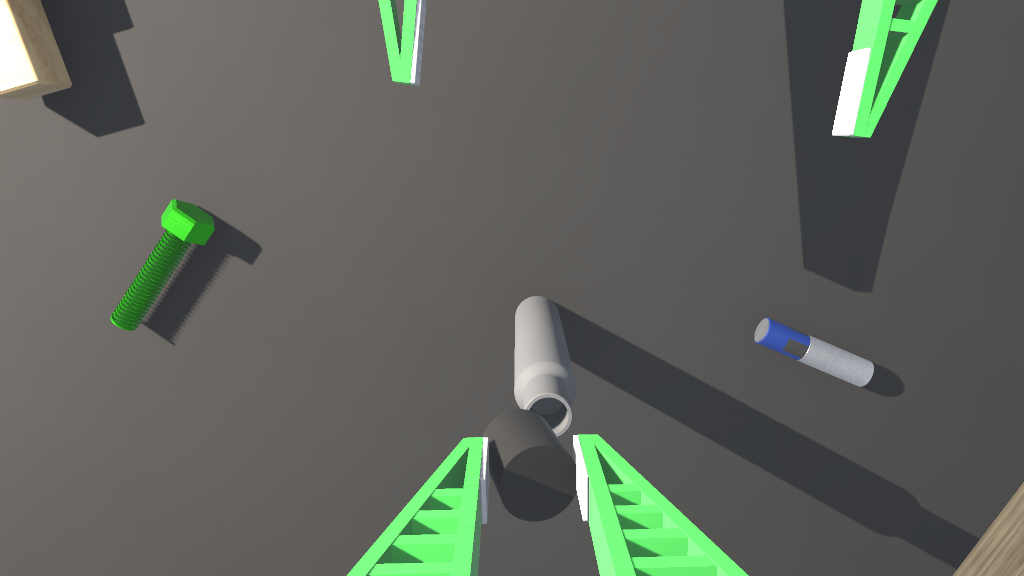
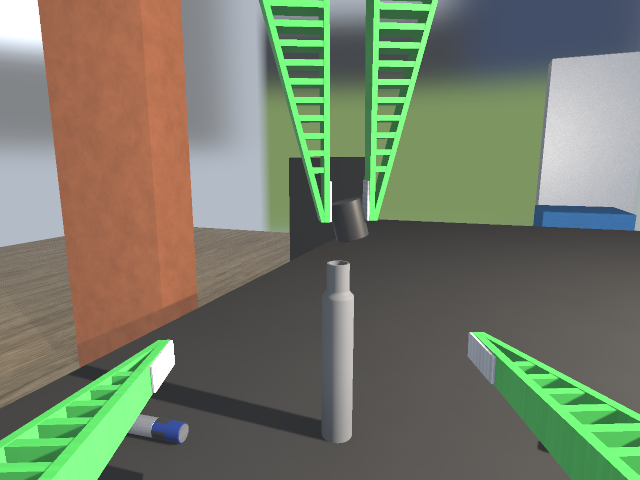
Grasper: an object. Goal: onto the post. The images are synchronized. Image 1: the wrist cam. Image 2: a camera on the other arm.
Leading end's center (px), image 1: (516, 443)
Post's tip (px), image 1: (548, 416)
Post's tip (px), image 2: (338, 262)
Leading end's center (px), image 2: (352, 237)
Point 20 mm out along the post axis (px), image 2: (338, 224)
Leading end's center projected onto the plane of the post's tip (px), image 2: (352, 262)
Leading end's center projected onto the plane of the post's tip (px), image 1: (516, 420)
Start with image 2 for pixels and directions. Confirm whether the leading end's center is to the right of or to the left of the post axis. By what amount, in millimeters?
7.4 mm right
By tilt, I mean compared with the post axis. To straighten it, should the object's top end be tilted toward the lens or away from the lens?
Away from the lens, 2 degrees.
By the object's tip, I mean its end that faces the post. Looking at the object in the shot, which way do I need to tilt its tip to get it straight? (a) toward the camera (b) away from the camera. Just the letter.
a
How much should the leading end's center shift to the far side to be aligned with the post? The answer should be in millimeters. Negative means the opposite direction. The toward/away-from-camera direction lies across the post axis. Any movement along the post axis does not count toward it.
-2.7
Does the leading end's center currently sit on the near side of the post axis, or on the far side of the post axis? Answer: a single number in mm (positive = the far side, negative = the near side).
2.7
